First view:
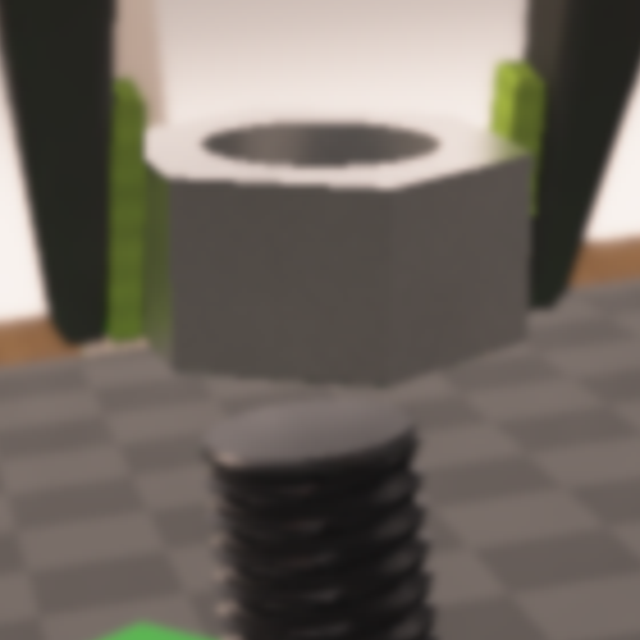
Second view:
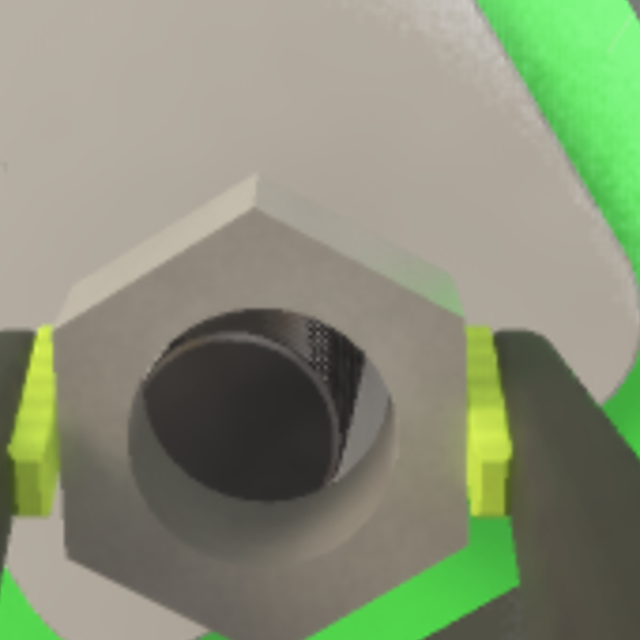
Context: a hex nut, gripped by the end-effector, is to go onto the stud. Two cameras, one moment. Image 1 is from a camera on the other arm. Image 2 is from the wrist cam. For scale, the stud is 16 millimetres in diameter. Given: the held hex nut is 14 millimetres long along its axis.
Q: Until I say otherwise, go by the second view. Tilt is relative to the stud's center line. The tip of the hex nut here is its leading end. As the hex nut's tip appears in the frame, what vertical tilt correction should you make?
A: Tip tilted down
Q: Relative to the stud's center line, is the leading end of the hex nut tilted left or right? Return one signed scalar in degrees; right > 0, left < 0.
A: -4.5
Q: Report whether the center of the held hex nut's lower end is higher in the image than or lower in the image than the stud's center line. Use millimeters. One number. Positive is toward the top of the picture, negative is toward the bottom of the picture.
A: 5.1
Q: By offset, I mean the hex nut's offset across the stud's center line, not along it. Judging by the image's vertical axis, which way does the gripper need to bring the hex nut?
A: Down
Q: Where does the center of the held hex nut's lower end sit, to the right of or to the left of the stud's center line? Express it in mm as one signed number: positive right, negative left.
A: 2.9
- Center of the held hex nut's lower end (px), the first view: (320, 330)
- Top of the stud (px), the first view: (308, 428)
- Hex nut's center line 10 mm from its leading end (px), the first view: (321, 193)
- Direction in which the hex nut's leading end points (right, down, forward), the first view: [-0.01, 0.96, 0.29]
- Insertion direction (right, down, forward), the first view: [0.09, 0.97, 0.24]
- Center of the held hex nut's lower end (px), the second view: (265, 384)
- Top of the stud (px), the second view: (233, 439)
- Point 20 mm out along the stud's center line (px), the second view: (198, 507)
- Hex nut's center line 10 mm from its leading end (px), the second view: (263, 424)
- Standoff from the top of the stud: 5.5 mm
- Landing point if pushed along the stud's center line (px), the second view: (273, 369)
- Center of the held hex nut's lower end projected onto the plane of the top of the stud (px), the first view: (328, 405)
